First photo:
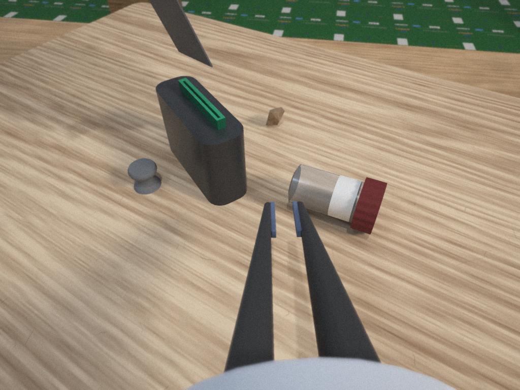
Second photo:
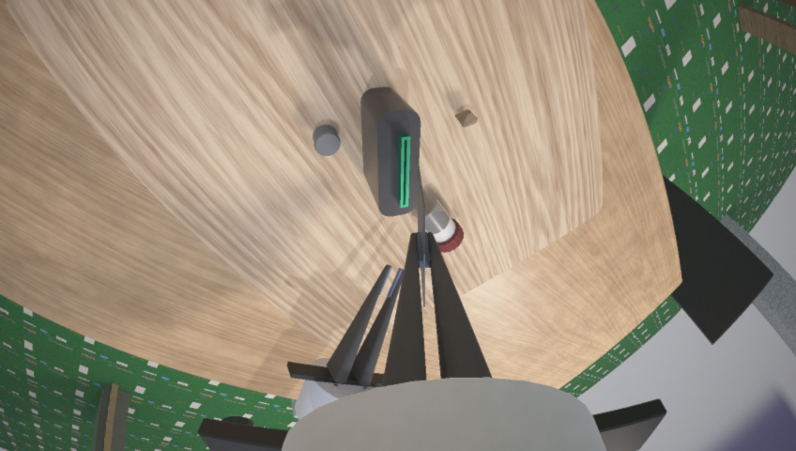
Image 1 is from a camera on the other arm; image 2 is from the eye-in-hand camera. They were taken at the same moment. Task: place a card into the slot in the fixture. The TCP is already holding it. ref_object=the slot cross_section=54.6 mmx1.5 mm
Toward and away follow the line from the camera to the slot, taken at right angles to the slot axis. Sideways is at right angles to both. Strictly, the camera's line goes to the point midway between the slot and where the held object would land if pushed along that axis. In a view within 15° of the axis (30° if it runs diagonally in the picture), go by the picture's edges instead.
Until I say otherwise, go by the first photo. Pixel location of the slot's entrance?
(200, 97)
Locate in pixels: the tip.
(194, 58)
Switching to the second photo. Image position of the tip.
(417, 194)
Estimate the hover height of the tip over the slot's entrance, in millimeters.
27.7 mm
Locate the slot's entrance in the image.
(405, 174)
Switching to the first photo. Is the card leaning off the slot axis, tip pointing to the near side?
yes
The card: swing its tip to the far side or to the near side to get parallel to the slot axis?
far side
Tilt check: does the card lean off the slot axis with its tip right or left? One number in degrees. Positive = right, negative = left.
+21
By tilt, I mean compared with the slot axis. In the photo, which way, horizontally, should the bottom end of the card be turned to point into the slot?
Left
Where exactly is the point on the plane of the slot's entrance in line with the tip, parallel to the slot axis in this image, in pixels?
(200, 97)
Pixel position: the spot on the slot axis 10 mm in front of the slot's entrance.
(198, 84)
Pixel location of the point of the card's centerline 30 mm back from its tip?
(168, 11)
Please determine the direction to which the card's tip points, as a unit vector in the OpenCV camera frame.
[0.38, 0.65, 0.66]
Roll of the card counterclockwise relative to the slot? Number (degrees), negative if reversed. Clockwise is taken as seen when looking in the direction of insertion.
+1
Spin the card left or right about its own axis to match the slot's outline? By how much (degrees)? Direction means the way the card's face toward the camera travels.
left, 1°
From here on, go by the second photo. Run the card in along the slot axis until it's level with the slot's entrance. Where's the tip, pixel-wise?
(405, 174)
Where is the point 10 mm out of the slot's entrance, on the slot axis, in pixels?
(409, 180)
